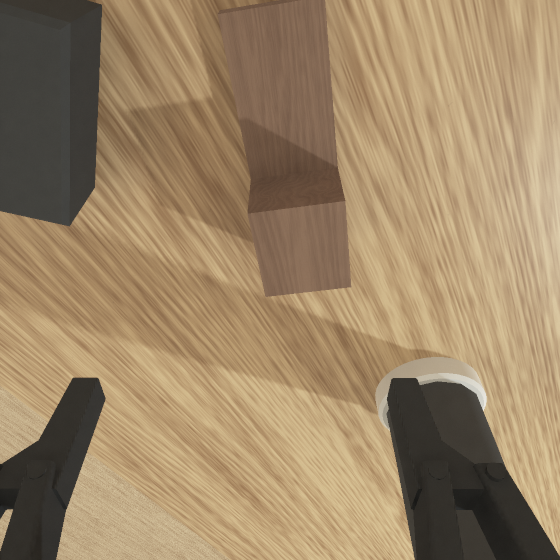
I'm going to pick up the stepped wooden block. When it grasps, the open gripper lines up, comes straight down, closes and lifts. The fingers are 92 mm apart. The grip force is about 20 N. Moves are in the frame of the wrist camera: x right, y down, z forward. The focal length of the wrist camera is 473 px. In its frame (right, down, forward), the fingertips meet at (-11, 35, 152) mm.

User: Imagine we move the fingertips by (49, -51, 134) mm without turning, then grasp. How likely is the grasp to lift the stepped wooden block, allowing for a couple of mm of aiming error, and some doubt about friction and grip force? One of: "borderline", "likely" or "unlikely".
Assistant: unlikely

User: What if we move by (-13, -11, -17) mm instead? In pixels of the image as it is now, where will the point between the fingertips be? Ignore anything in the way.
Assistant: (194, 363)

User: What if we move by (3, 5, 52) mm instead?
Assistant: (260, 372)

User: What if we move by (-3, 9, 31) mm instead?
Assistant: (244, 394)

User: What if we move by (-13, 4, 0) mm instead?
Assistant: (205, 401)
